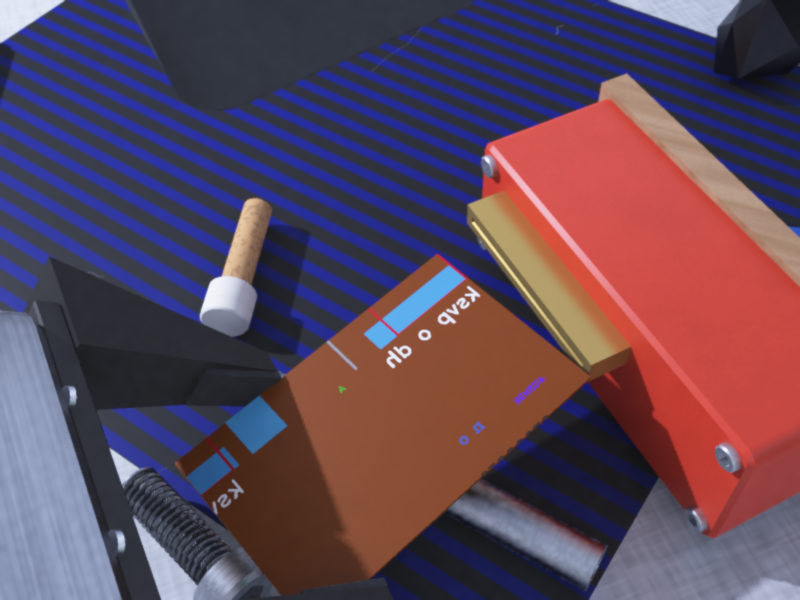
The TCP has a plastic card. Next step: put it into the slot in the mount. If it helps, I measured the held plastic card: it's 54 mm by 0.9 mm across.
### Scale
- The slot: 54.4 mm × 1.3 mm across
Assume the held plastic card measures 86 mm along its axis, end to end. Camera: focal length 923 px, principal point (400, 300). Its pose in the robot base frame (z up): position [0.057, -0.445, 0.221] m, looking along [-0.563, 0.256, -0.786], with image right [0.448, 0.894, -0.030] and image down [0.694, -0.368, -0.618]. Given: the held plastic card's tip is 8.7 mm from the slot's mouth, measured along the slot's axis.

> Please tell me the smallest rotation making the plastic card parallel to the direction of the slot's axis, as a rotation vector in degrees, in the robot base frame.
[-7, 0, -14]

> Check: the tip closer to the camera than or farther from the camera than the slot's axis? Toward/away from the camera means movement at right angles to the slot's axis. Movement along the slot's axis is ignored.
Closer

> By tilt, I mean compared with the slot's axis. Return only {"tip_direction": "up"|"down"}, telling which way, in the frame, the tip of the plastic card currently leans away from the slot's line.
{"tip_direction": "up"}

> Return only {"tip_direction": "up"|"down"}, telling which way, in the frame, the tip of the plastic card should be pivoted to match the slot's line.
{"tip_direction": "down"}

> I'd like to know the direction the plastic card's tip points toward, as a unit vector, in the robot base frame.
[-0.25, 0.96, 0.12]

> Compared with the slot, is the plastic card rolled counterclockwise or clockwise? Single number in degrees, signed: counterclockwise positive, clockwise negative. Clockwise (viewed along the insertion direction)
+0.7

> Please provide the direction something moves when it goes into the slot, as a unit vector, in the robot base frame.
[0.00, 1.00, 0.00]

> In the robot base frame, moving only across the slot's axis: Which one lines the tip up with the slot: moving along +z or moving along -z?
-z

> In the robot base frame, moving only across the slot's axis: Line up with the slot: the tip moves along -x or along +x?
-x

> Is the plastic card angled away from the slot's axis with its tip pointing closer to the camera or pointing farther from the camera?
Farther

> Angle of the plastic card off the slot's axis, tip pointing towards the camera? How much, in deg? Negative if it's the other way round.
-2.1

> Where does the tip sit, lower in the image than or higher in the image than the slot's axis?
Lower

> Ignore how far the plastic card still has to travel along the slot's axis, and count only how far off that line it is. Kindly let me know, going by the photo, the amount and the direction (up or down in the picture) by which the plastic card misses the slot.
Down, 4.3 mm
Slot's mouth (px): (523, 288)
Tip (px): (510, 312)
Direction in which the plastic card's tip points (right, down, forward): [0.75, -0.60, 0.29]
